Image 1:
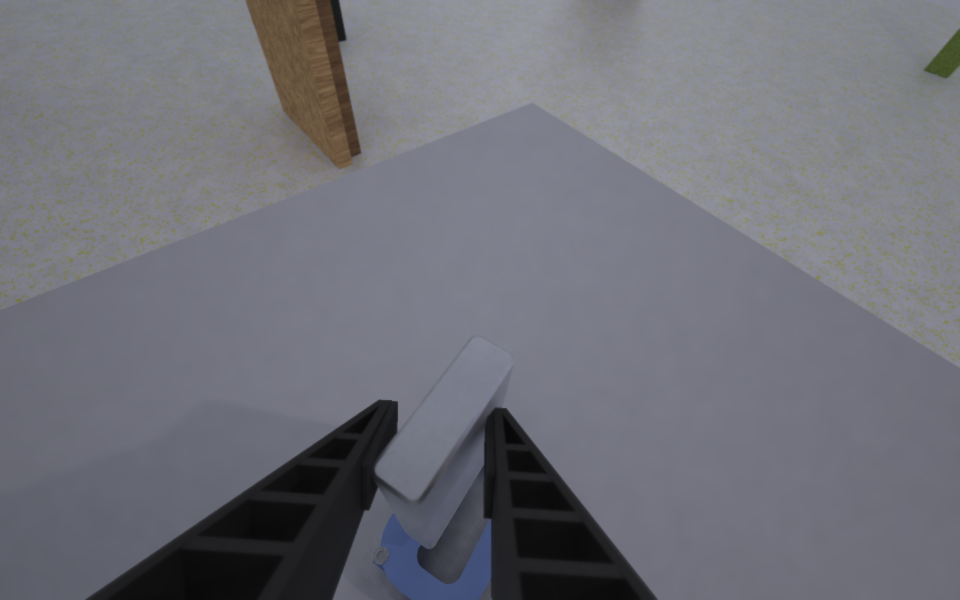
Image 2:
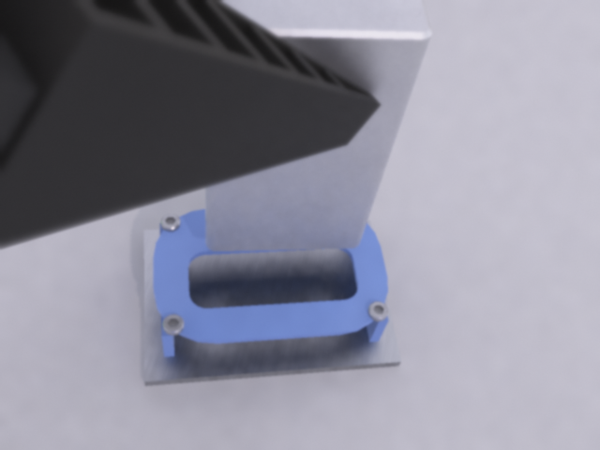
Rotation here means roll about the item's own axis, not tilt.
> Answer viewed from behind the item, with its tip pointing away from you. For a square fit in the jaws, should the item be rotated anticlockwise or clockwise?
Anticlockwise
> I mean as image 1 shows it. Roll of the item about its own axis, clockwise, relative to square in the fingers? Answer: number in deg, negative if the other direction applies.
29
